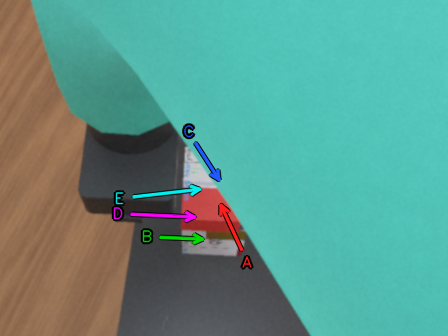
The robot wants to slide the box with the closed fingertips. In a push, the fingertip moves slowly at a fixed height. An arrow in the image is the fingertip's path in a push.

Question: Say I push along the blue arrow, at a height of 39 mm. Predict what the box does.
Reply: It slides, and turns clockwise by about 10° (seen from above).

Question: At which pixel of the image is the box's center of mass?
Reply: [214, 203]

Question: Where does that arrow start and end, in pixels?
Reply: From [195, 143] to [218, 179]
